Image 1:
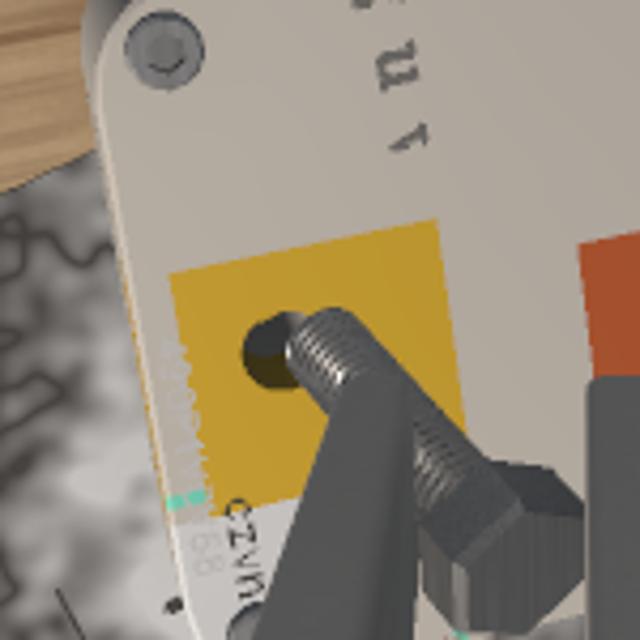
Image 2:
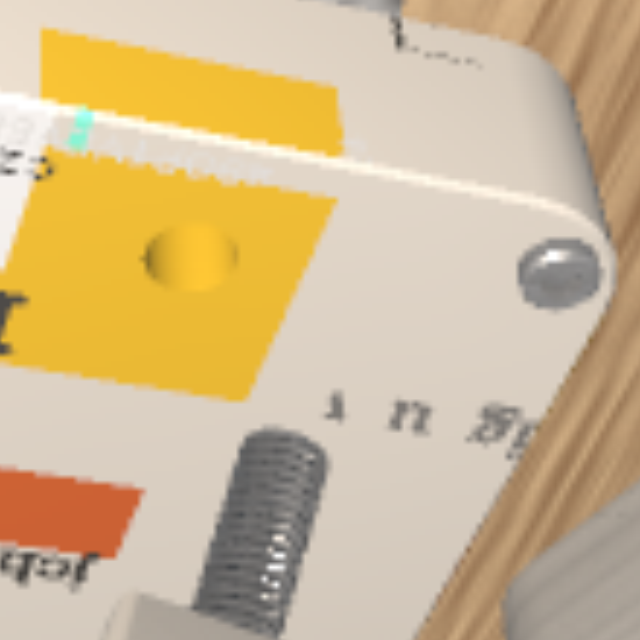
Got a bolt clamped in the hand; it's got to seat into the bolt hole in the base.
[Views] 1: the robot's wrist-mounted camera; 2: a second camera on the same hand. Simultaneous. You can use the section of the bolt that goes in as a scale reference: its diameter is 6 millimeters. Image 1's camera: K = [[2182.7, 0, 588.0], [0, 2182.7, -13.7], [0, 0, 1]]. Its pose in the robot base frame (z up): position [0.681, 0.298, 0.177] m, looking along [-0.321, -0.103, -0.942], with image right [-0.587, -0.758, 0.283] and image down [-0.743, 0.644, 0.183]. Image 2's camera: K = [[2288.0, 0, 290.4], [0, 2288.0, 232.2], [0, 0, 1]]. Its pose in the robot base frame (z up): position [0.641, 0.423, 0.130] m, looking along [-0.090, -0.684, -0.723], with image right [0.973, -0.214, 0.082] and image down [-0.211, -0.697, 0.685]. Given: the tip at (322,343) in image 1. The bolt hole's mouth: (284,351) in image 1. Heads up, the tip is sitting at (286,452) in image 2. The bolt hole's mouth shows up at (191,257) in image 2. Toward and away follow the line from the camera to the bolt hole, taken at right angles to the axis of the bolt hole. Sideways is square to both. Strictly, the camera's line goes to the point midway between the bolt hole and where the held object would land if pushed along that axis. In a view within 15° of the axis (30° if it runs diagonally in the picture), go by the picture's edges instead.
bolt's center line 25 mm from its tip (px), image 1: (503,547)
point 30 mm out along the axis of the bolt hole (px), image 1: (355,511)
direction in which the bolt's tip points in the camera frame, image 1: [-0.53, -0.37, 0.76]
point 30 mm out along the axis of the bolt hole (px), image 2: (217,612)
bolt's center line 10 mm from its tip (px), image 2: (246,586)
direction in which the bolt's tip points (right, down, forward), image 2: [0.24, -0.77, 0.59]
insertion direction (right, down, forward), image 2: [-0.08, -0.69, 0.72]
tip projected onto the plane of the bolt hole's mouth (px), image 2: (268,284)
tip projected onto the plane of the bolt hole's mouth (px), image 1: (288,275)
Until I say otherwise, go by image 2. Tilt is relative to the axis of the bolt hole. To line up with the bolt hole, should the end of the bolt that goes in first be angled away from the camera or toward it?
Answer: away
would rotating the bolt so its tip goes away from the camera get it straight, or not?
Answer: yes
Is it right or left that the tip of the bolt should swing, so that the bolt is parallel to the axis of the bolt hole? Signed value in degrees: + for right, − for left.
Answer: -19.1
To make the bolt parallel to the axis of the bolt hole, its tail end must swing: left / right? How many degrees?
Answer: right, 19.1 deg
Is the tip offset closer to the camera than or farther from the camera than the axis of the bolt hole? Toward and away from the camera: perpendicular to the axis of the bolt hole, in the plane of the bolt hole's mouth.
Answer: farther
